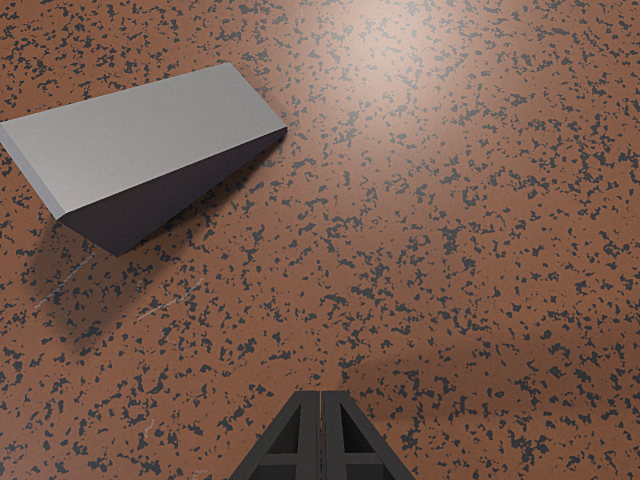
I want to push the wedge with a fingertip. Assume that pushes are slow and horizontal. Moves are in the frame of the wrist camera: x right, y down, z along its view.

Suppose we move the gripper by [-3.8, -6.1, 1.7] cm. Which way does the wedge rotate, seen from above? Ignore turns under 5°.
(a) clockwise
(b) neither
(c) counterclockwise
c

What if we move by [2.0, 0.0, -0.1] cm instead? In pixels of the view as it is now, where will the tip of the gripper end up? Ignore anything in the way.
[424, 416]

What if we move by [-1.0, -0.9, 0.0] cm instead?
[270, 369]
